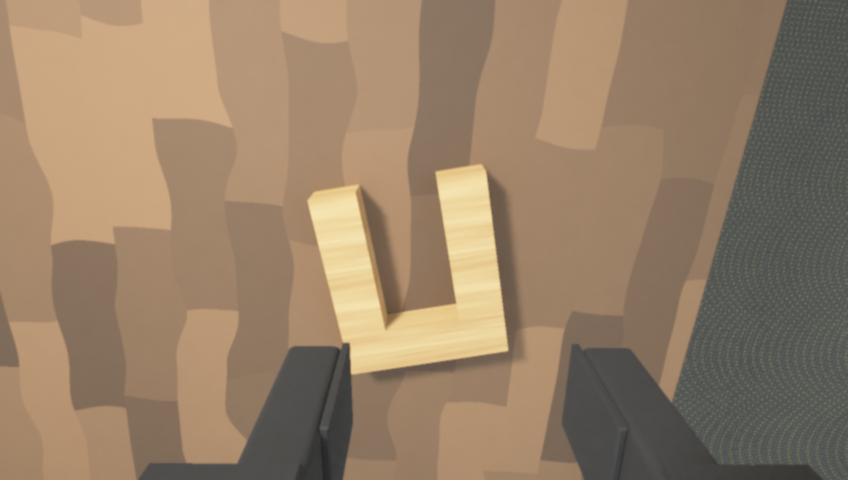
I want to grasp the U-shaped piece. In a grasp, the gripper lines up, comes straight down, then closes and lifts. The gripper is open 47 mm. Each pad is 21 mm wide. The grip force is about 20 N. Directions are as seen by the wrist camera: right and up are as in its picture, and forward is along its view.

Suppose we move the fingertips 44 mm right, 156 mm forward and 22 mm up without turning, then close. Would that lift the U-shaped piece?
No.

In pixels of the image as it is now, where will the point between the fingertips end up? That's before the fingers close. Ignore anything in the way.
(520, 258)

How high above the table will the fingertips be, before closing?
10 mm

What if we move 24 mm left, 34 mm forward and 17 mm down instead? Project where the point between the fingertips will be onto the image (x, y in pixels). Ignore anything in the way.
(366, 408)

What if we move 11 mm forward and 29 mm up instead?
(456, 250)

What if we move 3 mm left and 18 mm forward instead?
(442, 363)

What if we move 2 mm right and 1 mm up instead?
(467, 377)

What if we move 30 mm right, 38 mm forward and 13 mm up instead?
(551, 302)

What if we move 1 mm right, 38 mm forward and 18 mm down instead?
(451, 406)
